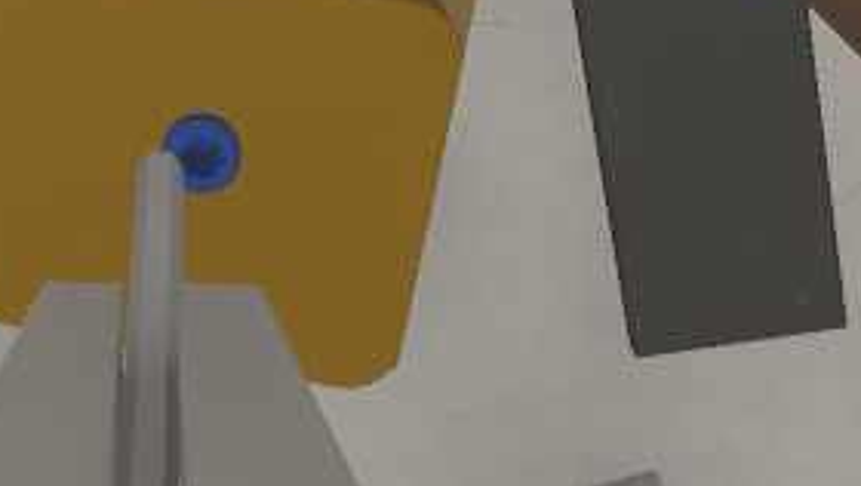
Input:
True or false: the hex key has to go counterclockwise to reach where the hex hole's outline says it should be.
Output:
False.
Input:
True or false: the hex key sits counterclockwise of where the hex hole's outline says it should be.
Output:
True.
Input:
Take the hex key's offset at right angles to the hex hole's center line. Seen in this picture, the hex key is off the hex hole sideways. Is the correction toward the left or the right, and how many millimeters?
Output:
Toward the right, 4.2 mm
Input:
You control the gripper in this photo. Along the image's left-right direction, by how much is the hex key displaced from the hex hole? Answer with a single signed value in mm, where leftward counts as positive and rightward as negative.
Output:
+4.2 mm
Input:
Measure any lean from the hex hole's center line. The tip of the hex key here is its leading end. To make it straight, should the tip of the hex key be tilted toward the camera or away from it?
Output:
The tip should be tilted 8° away from the camera.
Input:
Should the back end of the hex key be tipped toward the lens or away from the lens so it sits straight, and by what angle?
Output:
Toward the lens, 8°
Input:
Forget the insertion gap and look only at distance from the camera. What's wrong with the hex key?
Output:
Too close to the camera.
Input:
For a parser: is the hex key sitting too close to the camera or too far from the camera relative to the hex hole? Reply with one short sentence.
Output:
It is too close to the camera.
